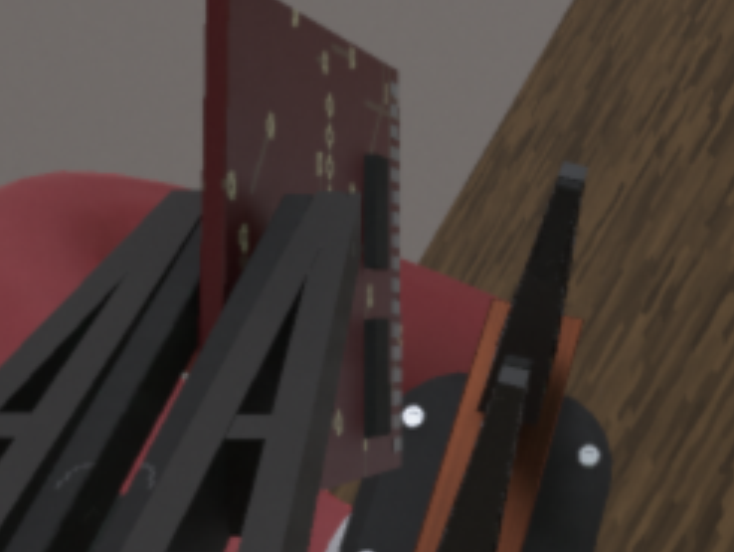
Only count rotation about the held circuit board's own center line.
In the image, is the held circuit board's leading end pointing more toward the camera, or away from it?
Away
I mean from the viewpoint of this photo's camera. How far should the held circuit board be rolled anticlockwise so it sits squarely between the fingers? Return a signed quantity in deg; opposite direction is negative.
-6
